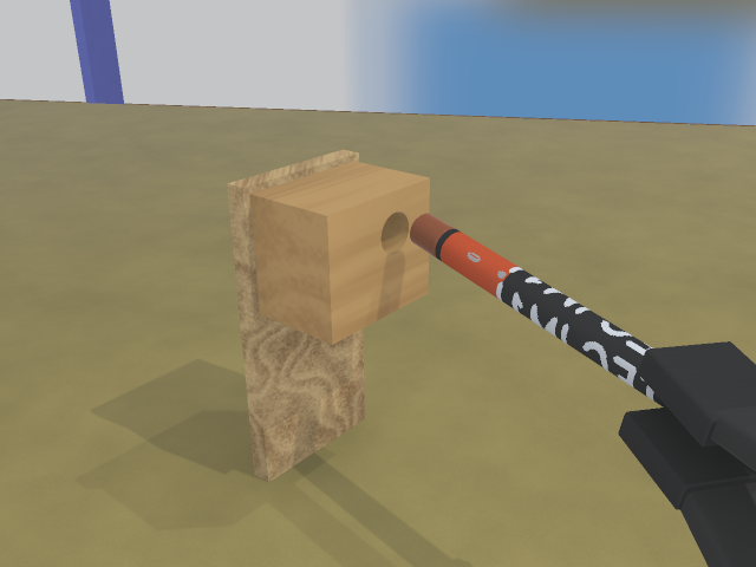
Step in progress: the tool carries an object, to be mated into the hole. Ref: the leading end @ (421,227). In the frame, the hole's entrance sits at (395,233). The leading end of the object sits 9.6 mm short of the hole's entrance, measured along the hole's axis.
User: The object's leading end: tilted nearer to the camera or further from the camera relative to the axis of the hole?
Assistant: Further
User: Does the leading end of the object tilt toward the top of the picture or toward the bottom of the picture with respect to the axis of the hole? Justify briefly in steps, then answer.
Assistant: Leading end at (421,227)
50 mm back along its center line: (529,295)
If it were straight, that would be at (552,263)
The difference has a component of 37.6 px toward the bottom of the picture
At about 3.34 px/mm, that's 37.6 / 3.34 = 11.3 mm
Its tail end leans asin(11.3 / 50) = 13° that way, so its leading end points toward the top of the picture
Final answer: Up
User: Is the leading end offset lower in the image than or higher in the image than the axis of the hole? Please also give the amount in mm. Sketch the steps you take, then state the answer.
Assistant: Leading end at (421,227), hole at (395,233)
Gap along the axis ≈ 9.6 mm
Pushed straight in, it lands at (399,221)
Its miss has a component of 12.1 px toward the top of the picture
Scale that way ≈ 2.89 px/mm
Offset = 12.1 / 2.89 = 4.2 mm
Final answer: Higher, 4.2 mm
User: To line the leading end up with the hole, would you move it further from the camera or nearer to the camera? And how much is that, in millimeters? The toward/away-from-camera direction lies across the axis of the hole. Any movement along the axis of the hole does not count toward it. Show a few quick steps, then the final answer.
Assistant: Leading end at (421,227), hole at (395,233)
Gap along the axis ≈ 9.6 mm
Pushed straight in, it lands at (399,221)
Its miss has a component of 0.6 px further from the camera
Scale that way ≈ 1.71 px/mm
Offset = 0.6 / 1.71 = 0.4 mm
Final answer: Nearer, 0.4 mm
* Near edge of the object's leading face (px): (412,224)
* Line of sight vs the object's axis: 50°
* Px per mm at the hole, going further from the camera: 1.7
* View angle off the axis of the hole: 53°
